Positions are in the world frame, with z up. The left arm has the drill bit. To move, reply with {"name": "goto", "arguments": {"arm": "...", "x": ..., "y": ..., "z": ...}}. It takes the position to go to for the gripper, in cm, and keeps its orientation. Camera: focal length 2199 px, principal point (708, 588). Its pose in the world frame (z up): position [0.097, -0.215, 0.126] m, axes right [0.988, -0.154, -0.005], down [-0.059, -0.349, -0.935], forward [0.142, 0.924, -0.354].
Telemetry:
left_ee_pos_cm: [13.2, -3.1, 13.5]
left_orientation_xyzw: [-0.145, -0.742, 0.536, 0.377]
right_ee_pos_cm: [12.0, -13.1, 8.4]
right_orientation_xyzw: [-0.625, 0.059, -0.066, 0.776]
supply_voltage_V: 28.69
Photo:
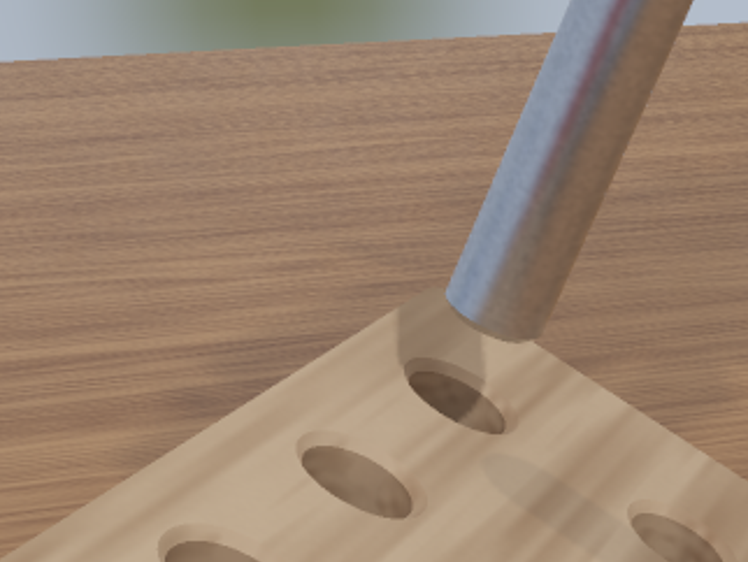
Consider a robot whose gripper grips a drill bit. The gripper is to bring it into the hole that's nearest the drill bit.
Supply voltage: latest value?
28.69 V
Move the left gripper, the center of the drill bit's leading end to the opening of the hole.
{"name": "goto", "arguments": {"arm": "left", "x": 13.0, "y": -2.1, "z": 12.5}}
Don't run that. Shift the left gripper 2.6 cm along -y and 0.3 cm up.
{"name": "goto", "arguments": {"arm": "left", "x": 13.2, "y": -5.7, "z": 13.8}}
